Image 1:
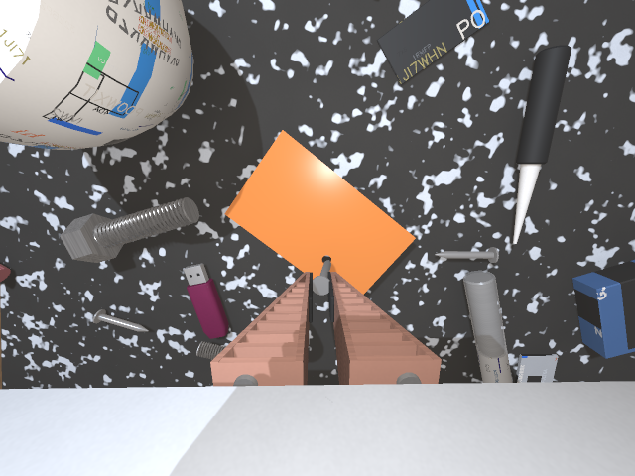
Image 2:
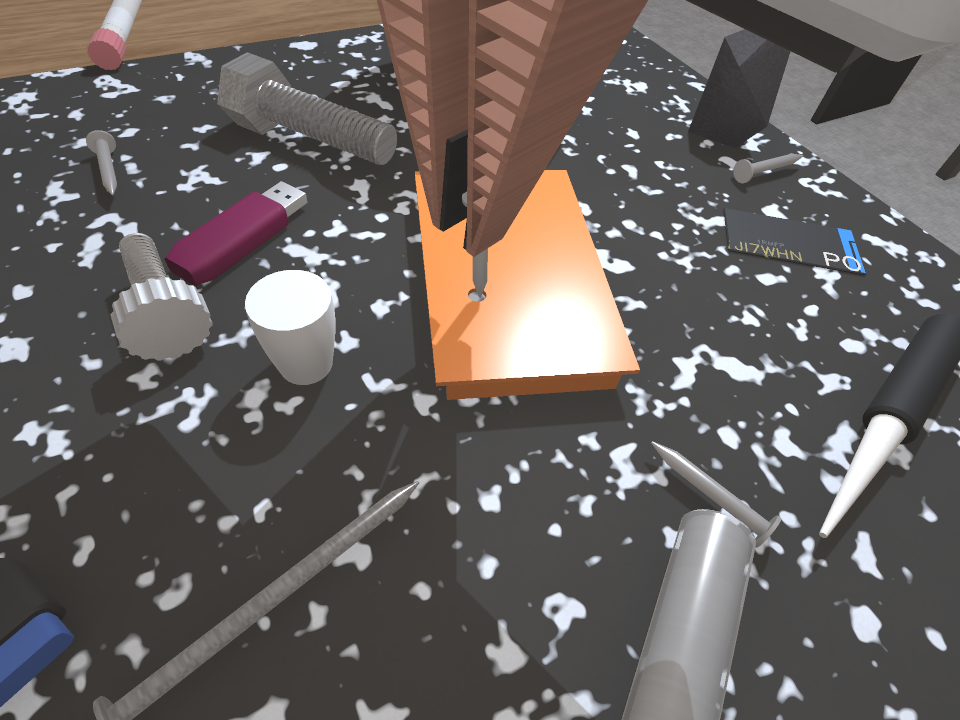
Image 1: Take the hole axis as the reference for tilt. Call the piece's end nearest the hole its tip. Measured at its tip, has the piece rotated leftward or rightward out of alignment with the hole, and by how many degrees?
Rightward, 6°

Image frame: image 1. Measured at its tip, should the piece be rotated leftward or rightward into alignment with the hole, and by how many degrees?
Leftward, 6°

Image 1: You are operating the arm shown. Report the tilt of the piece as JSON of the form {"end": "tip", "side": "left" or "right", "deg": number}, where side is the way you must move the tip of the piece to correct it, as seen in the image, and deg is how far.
{"end": "tip", "side": "left", "deg": 6}

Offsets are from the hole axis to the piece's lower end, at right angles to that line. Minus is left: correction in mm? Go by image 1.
-1.3 mm
